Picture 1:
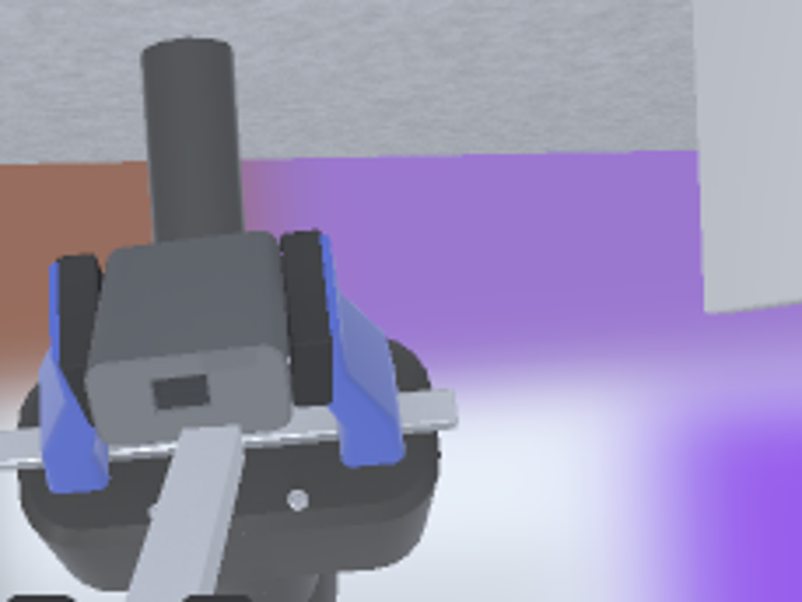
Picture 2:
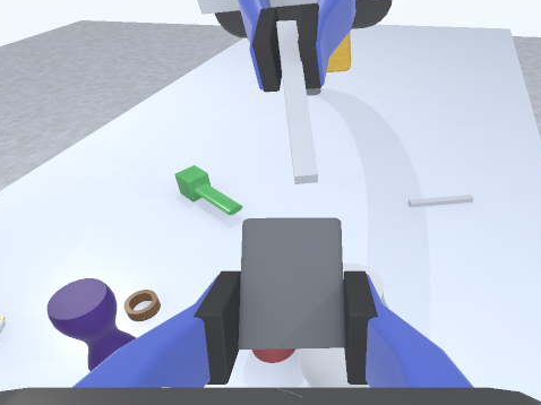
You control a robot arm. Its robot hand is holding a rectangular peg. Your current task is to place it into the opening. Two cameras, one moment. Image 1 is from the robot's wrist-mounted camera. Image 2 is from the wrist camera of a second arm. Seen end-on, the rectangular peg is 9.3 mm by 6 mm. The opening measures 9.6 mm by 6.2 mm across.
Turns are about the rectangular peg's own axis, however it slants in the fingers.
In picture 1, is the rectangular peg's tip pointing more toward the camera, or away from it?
Away
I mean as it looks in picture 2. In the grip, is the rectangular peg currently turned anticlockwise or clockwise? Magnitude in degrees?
Clockwise, 8°
